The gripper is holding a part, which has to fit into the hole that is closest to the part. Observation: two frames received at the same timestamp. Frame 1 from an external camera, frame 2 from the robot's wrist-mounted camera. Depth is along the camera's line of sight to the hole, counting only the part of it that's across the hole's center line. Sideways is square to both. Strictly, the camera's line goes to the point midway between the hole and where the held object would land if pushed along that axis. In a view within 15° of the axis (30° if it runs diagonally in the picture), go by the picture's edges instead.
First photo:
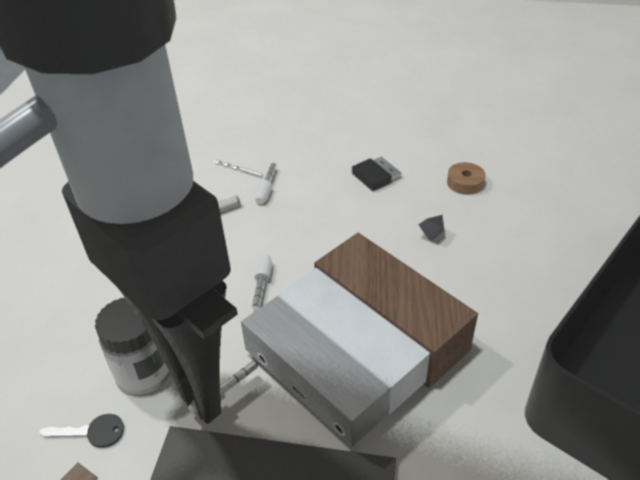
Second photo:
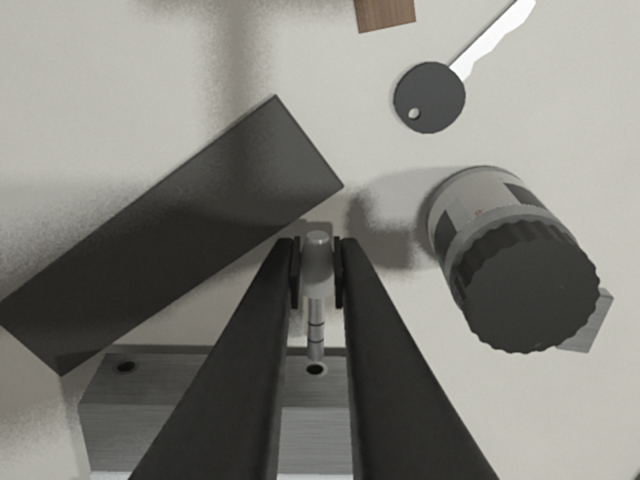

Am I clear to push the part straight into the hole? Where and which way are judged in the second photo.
Yes. It's lined up and straight, so push it straight in.
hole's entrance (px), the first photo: (262, 358)
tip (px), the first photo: (255, 363)
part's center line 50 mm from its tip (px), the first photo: (194, 409)
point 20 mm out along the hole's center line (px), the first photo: (238, 376)
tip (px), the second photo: (315, 357)
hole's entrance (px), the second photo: (314, 369)
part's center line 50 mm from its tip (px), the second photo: (317, 240)
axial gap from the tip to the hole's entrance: 5.7 mm
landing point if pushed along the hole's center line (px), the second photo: (314, 369)
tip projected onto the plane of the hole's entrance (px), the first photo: (262, 358)
